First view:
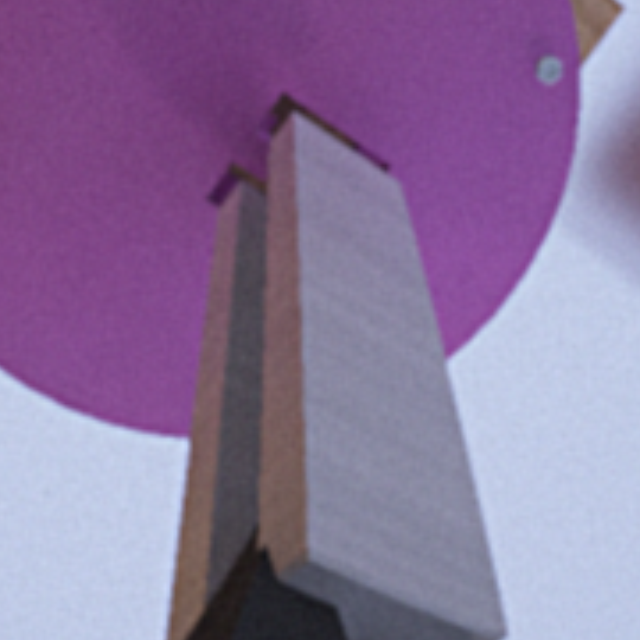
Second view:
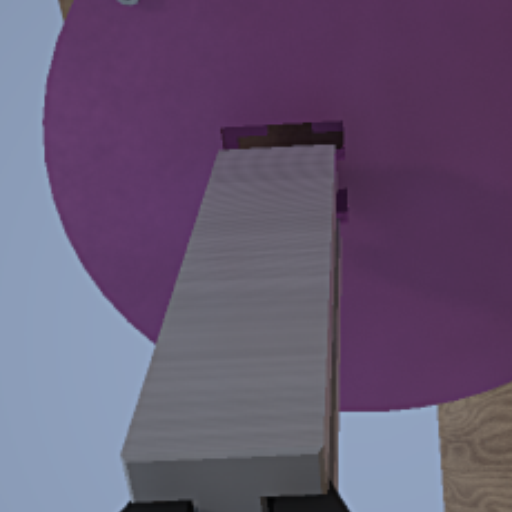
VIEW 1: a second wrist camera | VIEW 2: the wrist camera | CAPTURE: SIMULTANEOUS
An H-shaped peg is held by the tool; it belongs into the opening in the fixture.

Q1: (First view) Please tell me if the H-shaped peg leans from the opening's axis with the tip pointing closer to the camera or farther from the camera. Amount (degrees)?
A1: closer, 7°
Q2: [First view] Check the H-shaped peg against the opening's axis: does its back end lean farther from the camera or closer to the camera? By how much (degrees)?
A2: farther, 7°
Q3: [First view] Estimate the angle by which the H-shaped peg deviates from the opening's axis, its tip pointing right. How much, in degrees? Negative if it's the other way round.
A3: 6
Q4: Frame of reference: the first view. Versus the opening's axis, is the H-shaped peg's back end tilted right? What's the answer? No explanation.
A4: no
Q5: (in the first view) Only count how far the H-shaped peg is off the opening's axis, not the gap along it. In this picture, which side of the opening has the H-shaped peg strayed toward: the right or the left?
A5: It has strayed toward the right.
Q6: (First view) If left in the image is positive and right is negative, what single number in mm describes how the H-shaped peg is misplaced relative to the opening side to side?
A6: -1.3 mm
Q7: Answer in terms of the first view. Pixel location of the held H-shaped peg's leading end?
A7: [308, 194]
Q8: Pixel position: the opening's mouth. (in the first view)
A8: [298, 182]
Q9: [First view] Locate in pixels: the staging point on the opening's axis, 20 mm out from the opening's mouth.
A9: [307, 215]
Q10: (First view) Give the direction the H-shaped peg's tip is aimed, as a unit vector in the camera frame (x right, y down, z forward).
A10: [0.03, -0.47, 0.88]
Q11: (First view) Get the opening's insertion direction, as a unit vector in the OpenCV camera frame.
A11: [-0.04, -0.34, 0.94]
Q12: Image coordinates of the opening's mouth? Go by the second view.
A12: [287, 177]
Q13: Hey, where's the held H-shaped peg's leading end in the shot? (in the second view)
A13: [282, 199]
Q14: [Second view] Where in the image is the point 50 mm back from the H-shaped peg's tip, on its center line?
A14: [265, 309]
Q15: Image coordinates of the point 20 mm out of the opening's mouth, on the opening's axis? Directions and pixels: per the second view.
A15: [285, 225]
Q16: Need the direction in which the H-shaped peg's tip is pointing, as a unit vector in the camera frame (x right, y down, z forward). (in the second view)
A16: [-0.01, -0.52, 0.85]
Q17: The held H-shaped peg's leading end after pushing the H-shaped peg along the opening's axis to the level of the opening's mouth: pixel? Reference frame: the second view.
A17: [282, 181]
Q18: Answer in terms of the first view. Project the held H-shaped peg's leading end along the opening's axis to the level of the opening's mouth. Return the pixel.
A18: [305, 182]
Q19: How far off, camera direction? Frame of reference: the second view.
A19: 1.0 mm too far from the camera.
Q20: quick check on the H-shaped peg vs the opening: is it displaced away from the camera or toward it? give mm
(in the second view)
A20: away from the camera, 1.0 mm
